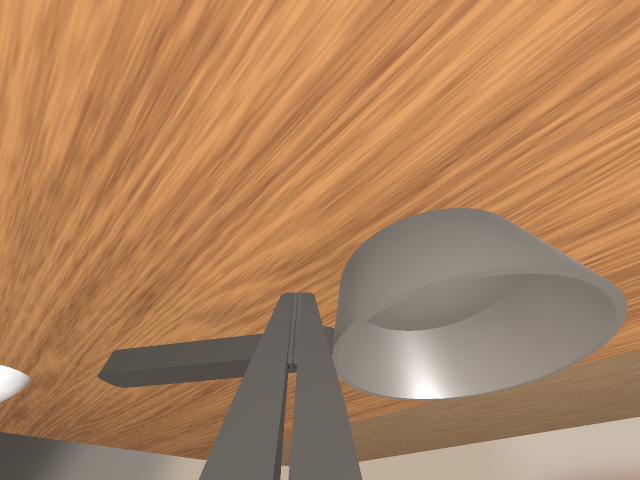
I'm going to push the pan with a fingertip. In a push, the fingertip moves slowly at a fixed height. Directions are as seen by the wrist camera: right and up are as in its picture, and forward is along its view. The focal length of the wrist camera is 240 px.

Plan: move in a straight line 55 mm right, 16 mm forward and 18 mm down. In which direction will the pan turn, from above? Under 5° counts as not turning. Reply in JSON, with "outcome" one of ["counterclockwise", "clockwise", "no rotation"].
{"outcome": "counterclockwise"}

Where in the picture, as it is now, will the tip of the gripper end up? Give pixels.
(396, 321)

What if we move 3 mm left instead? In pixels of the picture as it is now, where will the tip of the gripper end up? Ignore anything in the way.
(291, 295)

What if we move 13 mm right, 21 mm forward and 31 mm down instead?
(322, 338)

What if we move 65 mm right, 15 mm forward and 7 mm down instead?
(412, 302)
